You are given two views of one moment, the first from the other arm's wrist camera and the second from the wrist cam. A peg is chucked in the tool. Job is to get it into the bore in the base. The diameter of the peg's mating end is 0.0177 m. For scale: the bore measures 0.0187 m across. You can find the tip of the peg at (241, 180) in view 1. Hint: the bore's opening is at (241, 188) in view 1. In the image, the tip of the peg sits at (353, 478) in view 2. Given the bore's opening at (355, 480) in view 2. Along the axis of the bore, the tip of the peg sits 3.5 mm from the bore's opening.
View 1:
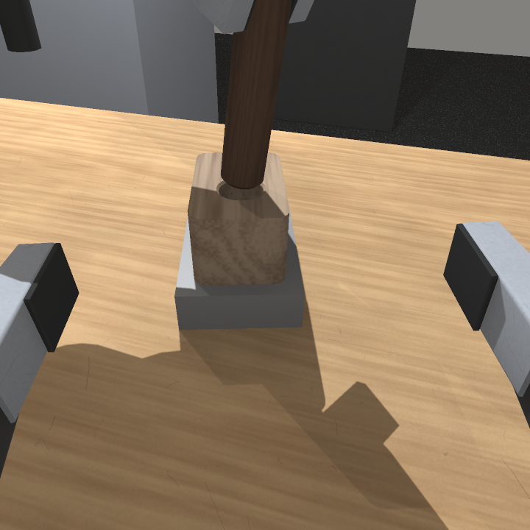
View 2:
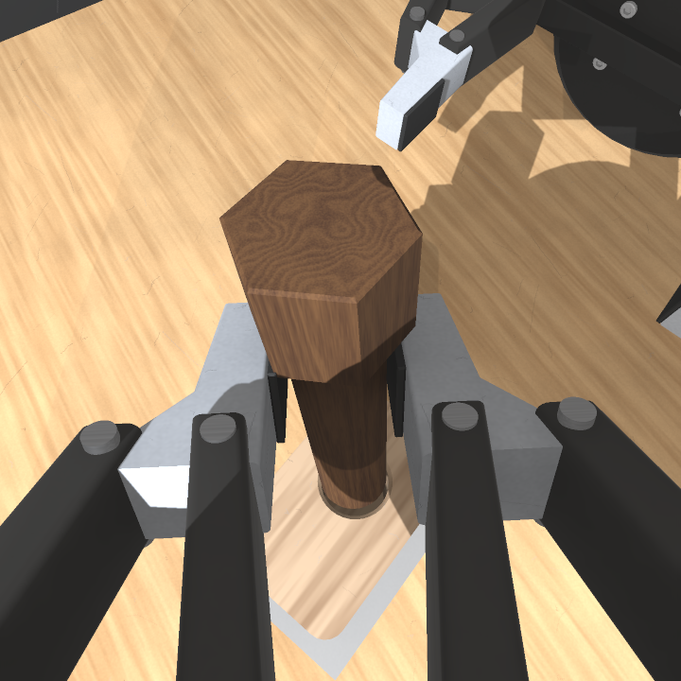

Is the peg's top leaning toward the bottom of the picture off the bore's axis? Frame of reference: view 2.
No

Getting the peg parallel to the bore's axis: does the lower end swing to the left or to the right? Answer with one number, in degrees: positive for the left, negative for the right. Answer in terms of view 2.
+3

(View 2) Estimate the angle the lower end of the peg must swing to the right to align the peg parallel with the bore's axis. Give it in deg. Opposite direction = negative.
-3
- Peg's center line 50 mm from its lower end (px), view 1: (257, 53)
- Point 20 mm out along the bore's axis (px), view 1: (240, 142)
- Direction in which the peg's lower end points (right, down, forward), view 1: [-0.14, 0.75, 0.64]
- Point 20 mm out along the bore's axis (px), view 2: (355, 464)
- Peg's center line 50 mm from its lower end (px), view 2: (342, 396)
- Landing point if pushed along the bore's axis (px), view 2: (353, 480)
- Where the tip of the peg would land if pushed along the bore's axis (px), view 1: (241, 188)
